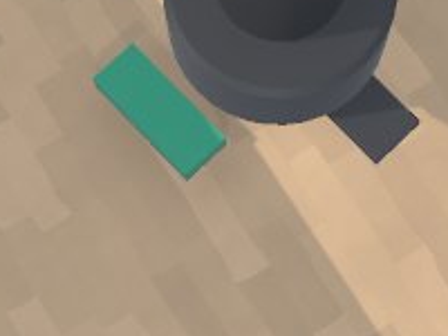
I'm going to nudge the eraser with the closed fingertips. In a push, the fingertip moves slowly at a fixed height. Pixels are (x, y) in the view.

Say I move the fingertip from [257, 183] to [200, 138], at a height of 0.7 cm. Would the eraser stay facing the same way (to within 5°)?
Yes.
